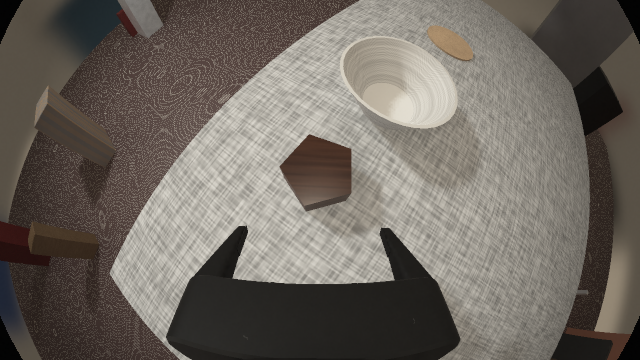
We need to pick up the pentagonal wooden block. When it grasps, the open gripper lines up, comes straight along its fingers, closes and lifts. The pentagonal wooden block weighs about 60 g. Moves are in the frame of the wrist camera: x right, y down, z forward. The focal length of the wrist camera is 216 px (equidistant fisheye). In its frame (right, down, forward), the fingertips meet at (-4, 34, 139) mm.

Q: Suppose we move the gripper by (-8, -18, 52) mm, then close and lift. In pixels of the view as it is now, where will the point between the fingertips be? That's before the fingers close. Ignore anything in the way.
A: (306, 197)

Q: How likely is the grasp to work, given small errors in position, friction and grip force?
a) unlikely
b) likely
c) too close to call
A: c
